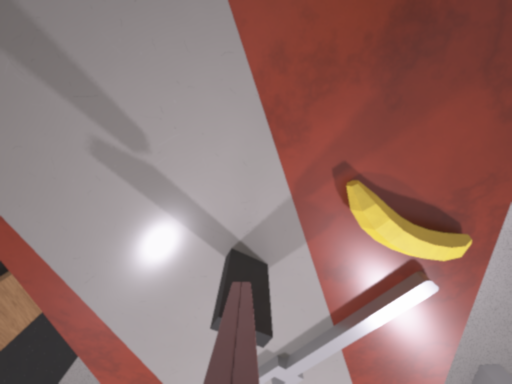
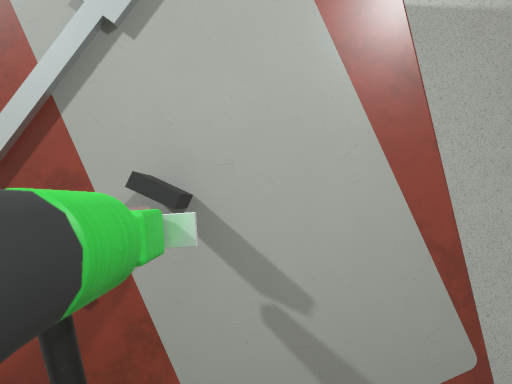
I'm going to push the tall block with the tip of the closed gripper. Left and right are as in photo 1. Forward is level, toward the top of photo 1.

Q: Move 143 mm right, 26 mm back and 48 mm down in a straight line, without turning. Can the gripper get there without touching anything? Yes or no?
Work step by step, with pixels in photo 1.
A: Path of the gripper's tip: [241, 287] to [391, 267]
Height above the table: 59 mm to 12 mm
Nothing is in the way.
Answer: Yes
